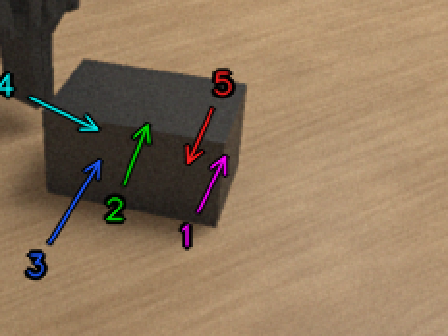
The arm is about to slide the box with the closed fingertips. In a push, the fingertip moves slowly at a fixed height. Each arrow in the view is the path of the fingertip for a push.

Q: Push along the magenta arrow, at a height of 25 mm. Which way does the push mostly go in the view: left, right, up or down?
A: up

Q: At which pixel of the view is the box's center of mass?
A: (146, 138)

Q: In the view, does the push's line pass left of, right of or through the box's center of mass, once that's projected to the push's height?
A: Right of it

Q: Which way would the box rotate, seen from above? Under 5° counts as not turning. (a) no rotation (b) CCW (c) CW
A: b
